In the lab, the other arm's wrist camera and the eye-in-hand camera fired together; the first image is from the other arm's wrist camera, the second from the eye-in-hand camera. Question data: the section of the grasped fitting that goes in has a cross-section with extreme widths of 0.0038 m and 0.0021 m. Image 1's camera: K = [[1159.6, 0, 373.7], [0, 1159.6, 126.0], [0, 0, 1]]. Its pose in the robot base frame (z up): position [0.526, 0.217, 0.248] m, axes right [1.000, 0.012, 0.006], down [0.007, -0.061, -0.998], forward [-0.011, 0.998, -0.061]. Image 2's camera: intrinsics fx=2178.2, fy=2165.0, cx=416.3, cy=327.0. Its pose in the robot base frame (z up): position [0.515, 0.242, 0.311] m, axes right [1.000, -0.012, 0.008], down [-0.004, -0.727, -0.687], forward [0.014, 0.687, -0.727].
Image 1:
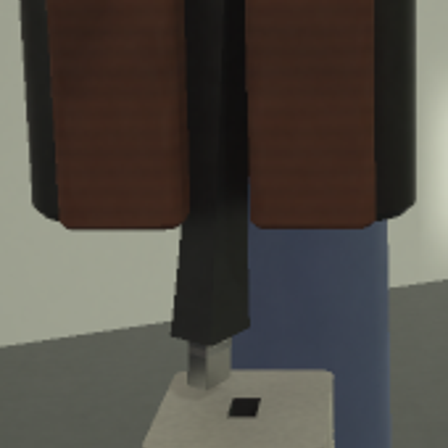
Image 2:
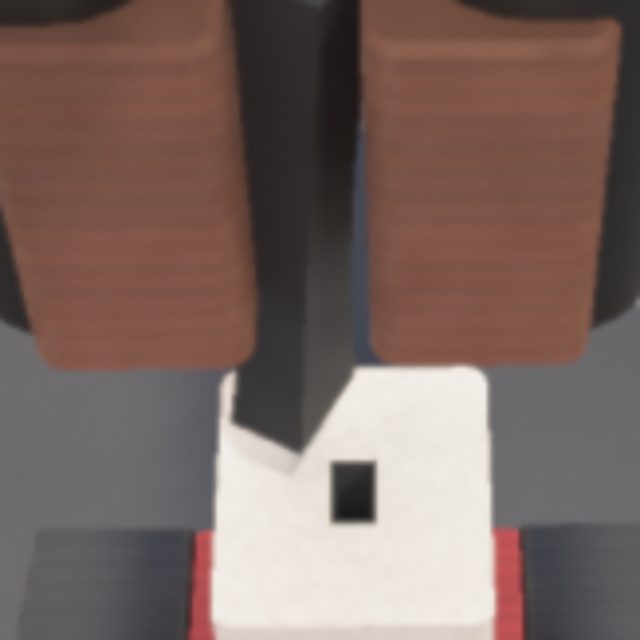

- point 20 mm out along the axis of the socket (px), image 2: [342, 274]
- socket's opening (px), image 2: [353, 491]
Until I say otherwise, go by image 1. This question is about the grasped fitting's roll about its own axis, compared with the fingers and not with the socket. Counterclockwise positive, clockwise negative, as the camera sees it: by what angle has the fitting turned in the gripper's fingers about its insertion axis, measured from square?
-27°
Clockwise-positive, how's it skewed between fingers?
+27°
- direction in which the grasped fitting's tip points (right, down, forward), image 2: [-0.07, 0.60, 0.80]
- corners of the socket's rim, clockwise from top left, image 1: [234, 398], [260, 398], [254, 417], [228, 417]
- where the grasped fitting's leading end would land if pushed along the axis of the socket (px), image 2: [292, 463]
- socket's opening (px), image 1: [244, 407]
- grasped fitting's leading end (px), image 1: [208, 382]
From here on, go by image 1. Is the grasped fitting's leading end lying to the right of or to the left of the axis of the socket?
left
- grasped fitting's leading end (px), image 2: [291, 448]
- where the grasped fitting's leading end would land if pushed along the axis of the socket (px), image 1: [209, 398]
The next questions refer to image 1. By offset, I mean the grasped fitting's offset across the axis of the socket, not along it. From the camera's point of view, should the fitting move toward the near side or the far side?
Toward the near side.
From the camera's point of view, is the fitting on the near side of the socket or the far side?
The far side.
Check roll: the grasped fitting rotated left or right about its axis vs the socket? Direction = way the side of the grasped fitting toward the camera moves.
left
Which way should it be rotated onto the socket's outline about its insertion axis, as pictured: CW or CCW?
CCW
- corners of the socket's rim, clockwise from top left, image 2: [332, 461], [374, 461], [374, 522], [331, 523]
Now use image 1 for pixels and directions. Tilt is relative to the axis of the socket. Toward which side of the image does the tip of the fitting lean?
Left
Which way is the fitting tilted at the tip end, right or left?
Left
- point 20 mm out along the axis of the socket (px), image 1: [238, 191]
